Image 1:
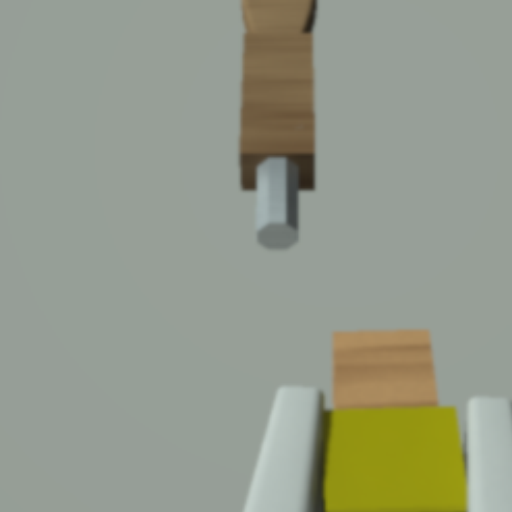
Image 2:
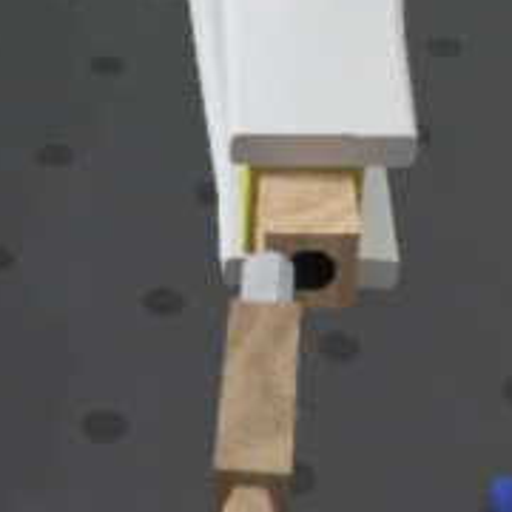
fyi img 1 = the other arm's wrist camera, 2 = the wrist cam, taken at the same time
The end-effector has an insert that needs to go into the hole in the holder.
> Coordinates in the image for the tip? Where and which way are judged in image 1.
(277, 236)

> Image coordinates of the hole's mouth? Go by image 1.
(379, 363)

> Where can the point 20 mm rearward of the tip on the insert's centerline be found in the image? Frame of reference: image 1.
(278, 118)

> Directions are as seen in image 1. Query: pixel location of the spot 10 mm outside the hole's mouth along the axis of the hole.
(374, 297)

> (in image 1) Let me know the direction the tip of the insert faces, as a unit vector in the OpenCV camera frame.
[0.03, 0.70, -0.72]

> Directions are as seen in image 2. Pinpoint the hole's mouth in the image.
(309, 271)

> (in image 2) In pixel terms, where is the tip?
(268, 270)

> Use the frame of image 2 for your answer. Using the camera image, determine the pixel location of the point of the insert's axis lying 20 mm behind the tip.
(258, 406)

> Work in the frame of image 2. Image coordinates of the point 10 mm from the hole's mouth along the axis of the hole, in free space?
(316, 329)

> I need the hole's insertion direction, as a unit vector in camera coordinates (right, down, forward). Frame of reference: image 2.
[0.02, -0.61, 0.79]

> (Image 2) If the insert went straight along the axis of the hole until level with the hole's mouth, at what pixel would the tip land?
(261, 187)

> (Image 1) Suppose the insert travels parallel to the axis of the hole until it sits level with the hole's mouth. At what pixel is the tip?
(277, 329)

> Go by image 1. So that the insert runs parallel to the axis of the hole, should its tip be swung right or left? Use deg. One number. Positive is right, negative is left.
+1

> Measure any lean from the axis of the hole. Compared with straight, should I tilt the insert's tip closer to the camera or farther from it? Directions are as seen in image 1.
Closer to the camera.

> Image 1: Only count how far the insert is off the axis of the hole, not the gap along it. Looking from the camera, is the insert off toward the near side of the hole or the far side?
Near side

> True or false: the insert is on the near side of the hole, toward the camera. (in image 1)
True
